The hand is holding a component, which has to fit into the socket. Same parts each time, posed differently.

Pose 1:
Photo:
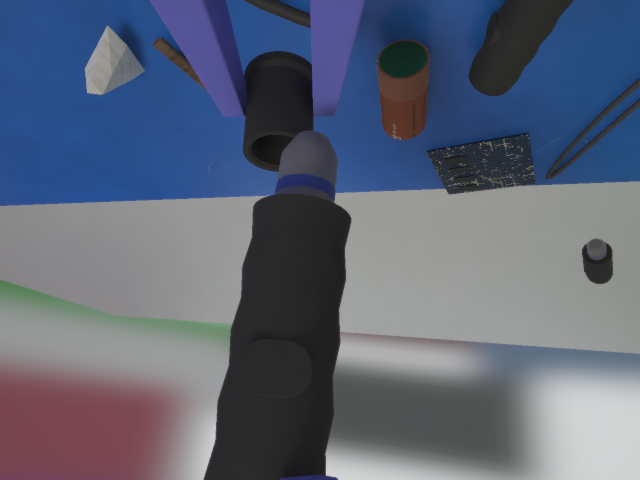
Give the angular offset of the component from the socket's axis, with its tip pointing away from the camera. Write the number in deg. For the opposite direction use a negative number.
-3
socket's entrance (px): (278, 153)
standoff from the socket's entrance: 4 mm

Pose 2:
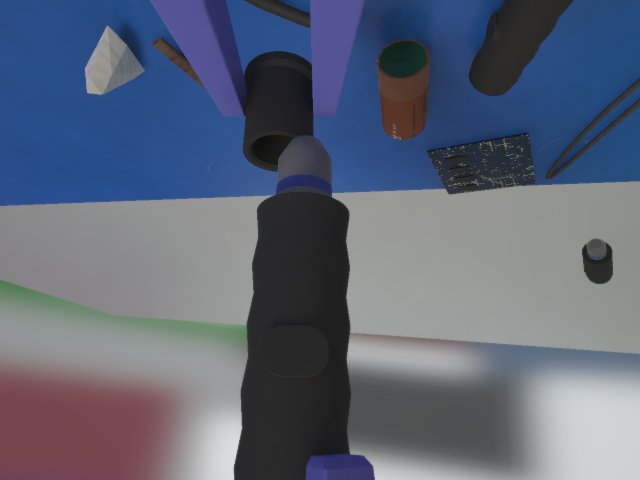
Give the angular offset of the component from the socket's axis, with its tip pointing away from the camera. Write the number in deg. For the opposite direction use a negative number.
0
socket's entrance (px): (278, 153)
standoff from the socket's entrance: 0 mm

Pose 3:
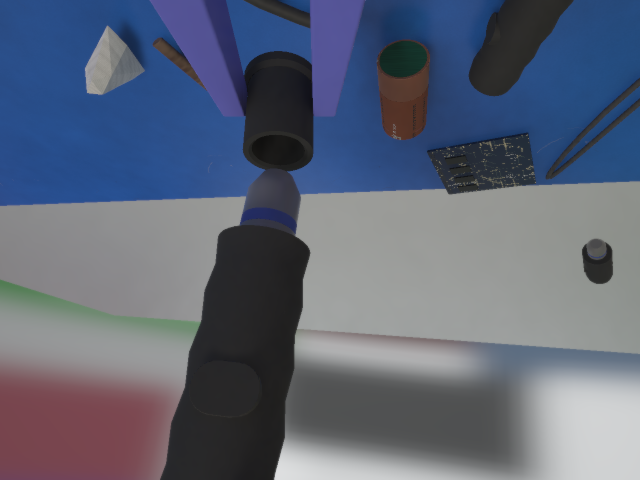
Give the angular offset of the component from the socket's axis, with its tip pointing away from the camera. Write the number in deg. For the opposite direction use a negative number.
3
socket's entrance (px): (278, 153)
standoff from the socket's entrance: 8 mm

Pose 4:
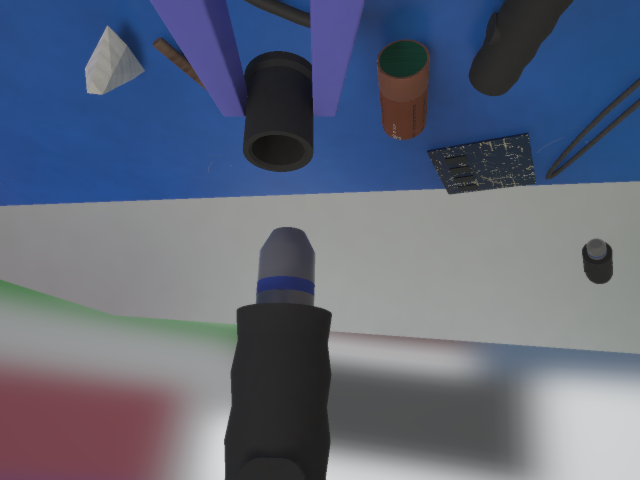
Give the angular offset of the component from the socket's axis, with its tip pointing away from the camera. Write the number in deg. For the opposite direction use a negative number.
-2
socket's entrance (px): (278, 153)
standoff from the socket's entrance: 25 mm

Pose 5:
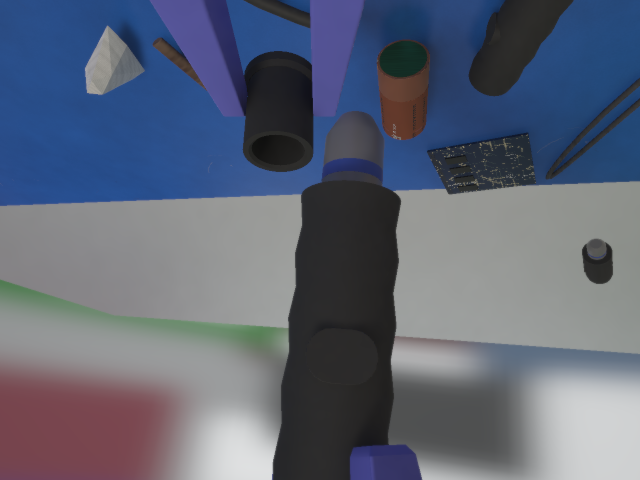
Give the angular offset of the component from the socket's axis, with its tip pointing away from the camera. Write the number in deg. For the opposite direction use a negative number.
-7
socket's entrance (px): (278, 153)
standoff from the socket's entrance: 1 mm

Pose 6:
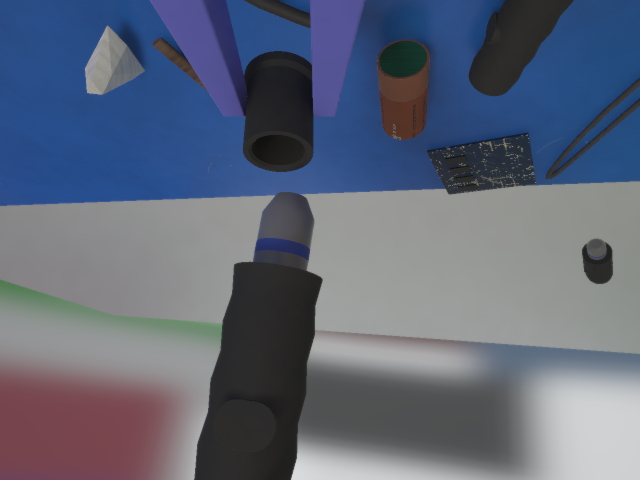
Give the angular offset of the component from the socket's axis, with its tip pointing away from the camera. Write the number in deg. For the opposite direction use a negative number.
-8
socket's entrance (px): (278, 153)
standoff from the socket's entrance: 13 mm
